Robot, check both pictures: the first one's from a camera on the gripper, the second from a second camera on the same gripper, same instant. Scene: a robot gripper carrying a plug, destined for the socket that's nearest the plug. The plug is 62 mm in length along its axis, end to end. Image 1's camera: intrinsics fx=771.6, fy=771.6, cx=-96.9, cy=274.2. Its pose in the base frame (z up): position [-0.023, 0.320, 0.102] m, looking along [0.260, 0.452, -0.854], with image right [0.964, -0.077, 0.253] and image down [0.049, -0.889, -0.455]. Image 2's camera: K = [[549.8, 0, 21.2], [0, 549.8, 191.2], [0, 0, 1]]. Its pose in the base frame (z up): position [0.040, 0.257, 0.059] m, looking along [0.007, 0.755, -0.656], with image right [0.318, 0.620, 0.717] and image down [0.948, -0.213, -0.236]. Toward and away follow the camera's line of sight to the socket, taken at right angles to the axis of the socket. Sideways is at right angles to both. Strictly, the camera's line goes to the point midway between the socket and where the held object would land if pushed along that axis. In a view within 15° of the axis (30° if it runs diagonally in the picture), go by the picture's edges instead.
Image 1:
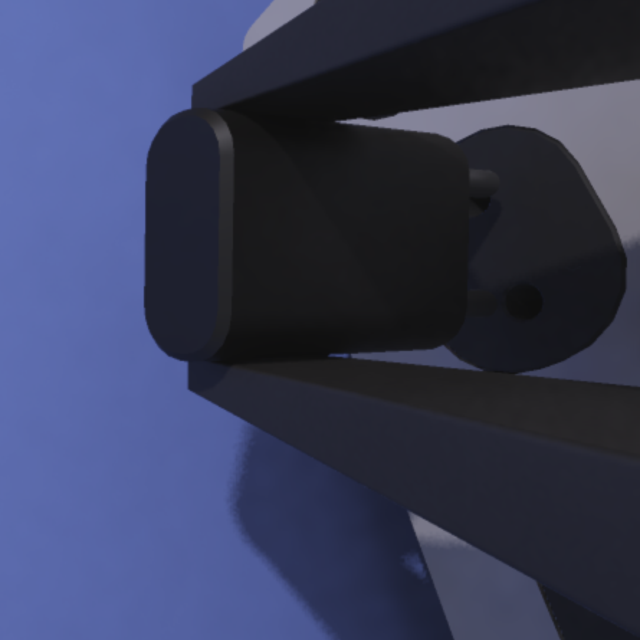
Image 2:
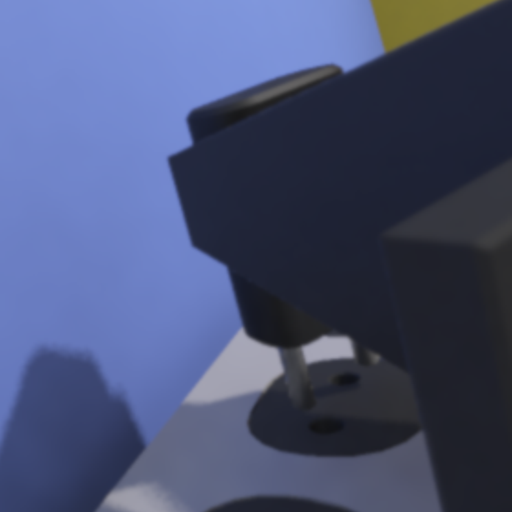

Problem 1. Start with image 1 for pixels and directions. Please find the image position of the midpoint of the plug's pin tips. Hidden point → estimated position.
[485, 244]
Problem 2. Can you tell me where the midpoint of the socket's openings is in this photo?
[496, 248]
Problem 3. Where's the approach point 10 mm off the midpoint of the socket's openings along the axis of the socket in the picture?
[447, 245]
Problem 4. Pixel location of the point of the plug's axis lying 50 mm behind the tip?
[250, 237]
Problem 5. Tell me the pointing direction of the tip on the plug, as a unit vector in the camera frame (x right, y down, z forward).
[0.92, 0.00, 0.39]
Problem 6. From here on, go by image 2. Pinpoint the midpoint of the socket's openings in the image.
[335, 400]
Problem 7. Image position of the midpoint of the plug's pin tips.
[336, 383]
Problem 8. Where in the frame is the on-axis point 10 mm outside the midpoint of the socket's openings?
[320, 354]
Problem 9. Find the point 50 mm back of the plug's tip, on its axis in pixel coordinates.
[277, 148]
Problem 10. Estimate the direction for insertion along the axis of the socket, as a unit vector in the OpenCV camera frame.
[0.32, 0.95, 0.01]
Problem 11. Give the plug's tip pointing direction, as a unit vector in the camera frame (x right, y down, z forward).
[0.31, 0.94, 0.15]
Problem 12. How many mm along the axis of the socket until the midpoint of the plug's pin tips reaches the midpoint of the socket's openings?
3.8 mm
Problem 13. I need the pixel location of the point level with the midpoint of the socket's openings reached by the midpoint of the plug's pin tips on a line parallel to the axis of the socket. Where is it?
[342, 400]
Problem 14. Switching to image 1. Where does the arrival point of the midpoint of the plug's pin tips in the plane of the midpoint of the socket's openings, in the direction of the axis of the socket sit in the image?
[503, 245]
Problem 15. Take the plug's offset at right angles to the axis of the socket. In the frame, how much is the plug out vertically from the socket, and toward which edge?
0.6 mm, toward the top edge
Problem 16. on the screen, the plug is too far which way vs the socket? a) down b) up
b
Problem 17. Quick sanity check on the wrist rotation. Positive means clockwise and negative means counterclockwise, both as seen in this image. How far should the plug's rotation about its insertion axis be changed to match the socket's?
-28°
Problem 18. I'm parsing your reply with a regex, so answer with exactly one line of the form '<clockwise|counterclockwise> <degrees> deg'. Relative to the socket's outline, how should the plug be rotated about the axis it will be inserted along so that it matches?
counterclockwise 28 deg
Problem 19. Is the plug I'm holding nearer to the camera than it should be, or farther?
It's nearer than it should be.
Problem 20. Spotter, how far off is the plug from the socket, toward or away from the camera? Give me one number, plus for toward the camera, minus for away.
+1.2 mm
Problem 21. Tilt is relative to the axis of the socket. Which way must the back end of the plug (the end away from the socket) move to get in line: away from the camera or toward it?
Away from the camera
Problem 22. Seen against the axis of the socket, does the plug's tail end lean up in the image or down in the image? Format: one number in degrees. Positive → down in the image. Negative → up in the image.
2
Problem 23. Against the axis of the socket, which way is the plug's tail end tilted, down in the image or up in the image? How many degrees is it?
Down, 2°
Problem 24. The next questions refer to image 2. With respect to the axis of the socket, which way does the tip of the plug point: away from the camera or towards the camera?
Away
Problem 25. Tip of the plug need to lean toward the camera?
Yes
